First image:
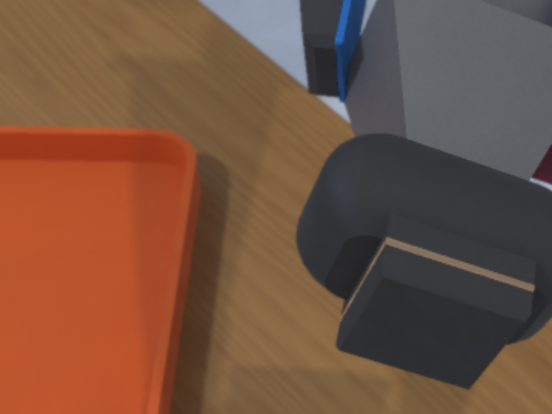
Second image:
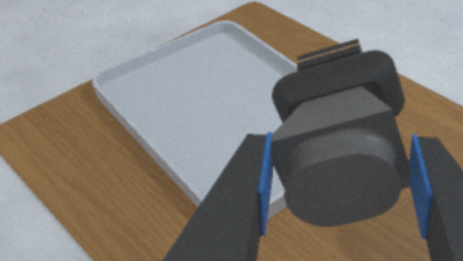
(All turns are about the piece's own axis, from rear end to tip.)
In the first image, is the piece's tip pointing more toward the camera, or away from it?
toward
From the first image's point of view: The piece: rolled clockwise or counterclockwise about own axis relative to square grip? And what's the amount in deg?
19 degrees clockwise
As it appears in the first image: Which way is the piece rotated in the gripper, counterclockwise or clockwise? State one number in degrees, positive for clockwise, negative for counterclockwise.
19
